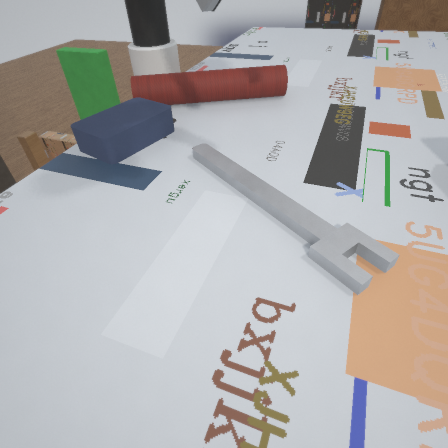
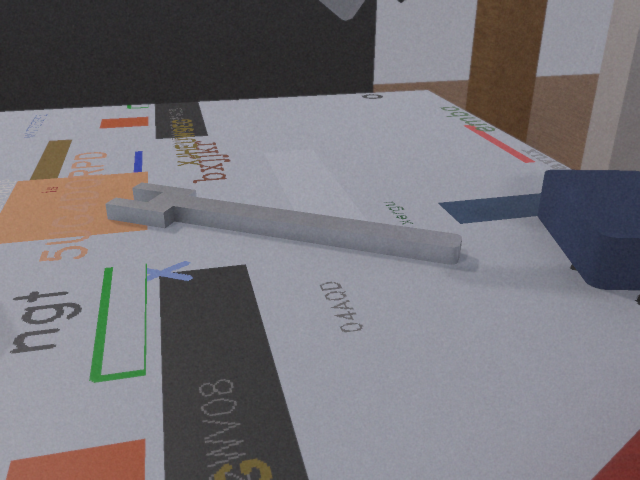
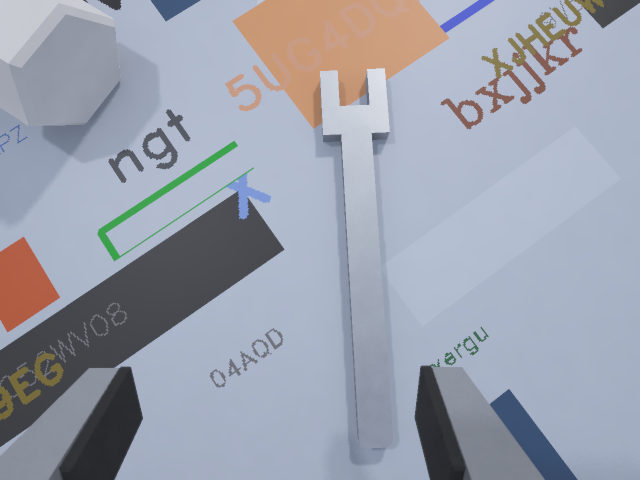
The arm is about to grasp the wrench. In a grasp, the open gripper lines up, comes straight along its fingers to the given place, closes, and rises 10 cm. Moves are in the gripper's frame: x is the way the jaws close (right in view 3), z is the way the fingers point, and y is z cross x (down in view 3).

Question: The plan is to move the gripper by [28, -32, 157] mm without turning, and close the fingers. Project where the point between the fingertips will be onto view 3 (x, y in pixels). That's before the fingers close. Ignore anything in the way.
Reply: [354, 123]

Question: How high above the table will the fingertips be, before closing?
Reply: 9 mm

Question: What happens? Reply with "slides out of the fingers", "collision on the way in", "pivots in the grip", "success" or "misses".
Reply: success

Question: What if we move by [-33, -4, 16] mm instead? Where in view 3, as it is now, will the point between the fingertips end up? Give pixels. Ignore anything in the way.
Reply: [154, 333]

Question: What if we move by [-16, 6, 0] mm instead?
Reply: [210, 411]

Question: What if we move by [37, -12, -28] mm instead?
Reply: [498, 465]

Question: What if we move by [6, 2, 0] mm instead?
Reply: [304, 397]

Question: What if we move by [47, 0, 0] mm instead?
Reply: [483, 391]
